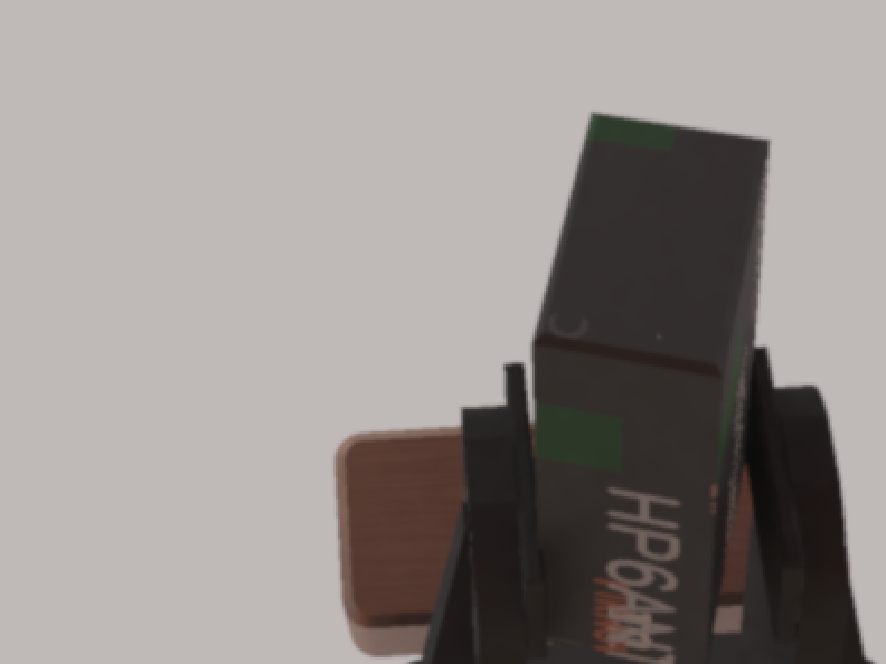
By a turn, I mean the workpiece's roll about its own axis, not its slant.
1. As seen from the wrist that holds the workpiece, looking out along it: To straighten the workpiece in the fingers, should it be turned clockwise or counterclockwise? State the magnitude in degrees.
Clockwise, 17°
